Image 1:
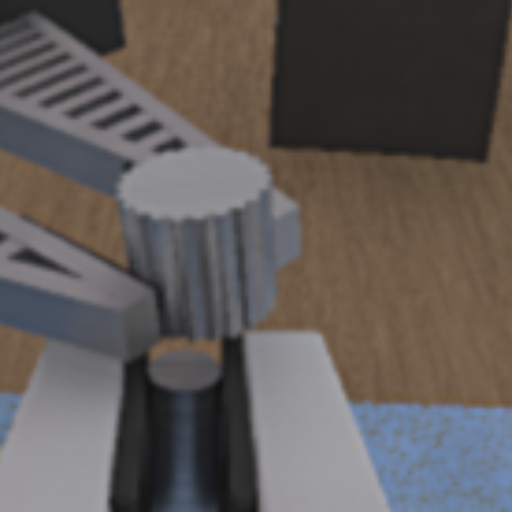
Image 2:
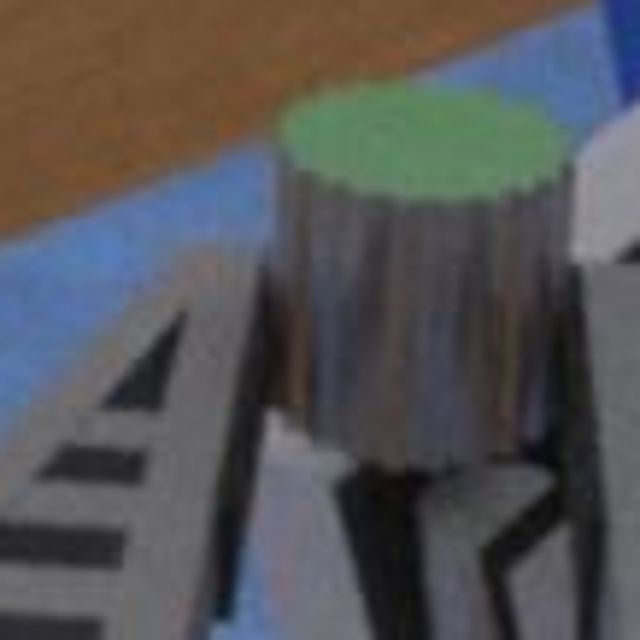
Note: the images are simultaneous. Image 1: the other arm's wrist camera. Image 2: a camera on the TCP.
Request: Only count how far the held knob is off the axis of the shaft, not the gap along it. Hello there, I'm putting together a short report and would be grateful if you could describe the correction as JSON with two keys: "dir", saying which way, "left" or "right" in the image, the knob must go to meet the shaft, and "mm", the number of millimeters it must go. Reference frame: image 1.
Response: {"dir": "left", "mm": 1.9}
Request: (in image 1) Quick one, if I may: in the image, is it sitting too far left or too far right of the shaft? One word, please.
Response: right
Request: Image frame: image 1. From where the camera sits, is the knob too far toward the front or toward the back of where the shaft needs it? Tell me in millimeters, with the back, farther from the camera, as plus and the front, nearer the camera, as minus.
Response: +2.7 mm
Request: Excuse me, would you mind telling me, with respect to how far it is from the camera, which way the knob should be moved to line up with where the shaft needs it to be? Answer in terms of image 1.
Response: Nearer the camera
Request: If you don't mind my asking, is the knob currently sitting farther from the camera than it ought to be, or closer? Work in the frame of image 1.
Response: farther
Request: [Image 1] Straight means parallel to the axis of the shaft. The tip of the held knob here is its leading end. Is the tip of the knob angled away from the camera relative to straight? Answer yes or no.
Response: yes
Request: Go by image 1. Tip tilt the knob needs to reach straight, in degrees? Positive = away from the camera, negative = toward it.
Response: -6°
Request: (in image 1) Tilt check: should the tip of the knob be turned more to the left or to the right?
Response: left
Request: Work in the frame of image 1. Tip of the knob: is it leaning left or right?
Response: Right.
